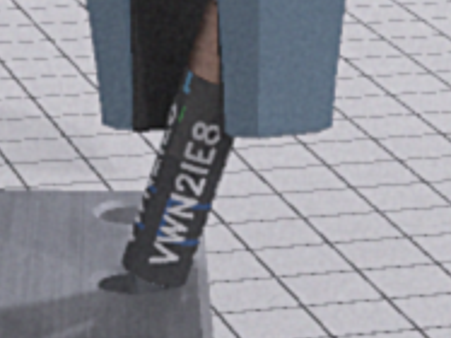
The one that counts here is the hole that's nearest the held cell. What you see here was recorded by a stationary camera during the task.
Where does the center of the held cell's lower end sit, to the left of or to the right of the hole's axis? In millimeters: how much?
3 mm right
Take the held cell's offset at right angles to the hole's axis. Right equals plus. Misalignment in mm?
3 mm
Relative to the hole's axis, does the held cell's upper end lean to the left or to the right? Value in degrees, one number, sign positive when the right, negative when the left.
17
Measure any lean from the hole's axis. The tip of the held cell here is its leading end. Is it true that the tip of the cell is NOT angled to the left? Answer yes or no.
no
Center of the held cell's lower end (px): (153, 273)
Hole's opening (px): (134, 279)
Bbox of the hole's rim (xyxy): [97, 267, 170, 291]
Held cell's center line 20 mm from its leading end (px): (193, 154)
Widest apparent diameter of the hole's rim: 73 px
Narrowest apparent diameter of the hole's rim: 25 px
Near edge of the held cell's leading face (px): (152, 285)
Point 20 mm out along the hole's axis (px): (134, 154)
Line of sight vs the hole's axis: 70°
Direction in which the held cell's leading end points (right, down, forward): [-0.32, 0.87, 0.37]
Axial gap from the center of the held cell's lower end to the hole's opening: 2 mm
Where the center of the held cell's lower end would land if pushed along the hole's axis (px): (153, 283)
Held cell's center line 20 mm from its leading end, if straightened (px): (154, 147)
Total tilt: 17°
